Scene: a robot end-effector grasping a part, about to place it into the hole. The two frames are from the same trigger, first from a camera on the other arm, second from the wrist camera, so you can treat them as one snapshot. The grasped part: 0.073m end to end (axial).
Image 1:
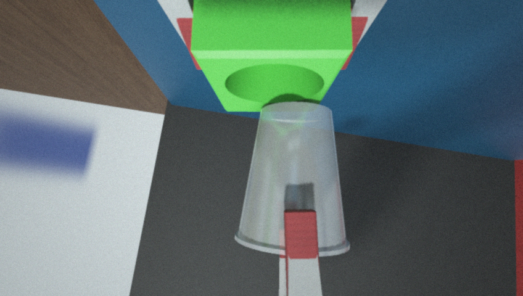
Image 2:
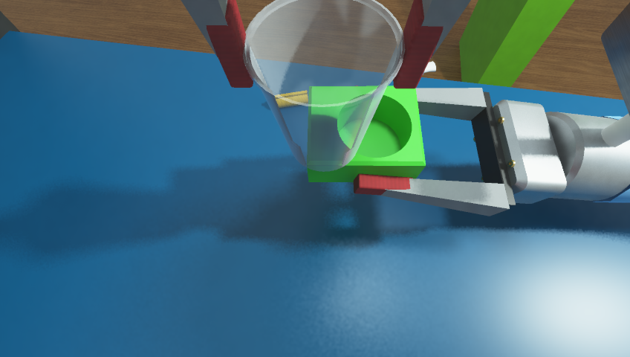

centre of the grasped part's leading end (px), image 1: (295, 113)
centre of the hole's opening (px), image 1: (273, 87)
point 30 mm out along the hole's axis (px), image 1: (273, 149)
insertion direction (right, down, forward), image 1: [0.01, -0.99, 0.15]
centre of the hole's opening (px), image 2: (374, 124)
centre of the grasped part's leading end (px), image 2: (324, 140)
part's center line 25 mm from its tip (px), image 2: (323, 115)
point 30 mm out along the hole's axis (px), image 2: (383, 93)
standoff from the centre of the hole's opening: 3.4 mm
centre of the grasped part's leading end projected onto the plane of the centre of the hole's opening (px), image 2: (324, 143)
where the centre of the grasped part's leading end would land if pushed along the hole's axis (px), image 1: (295, 107)

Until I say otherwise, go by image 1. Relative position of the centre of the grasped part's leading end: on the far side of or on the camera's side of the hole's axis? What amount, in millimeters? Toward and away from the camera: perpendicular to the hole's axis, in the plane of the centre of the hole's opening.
32.1 mm to the far side

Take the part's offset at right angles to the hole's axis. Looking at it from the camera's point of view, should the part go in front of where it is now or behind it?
front

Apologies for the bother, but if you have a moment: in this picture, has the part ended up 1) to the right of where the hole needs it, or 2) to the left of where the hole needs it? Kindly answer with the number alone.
1

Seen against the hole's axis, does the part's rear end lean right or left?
left

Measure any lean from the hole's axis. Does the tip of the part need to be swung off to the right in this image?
No.

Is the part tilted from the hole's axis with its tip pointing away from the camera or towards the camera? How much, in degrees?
0 degrees

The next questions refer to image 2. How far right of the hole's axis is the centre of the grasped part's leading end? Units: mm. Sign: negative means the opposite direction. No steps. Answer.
-28.7

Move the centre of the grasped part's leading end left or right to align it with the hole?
right
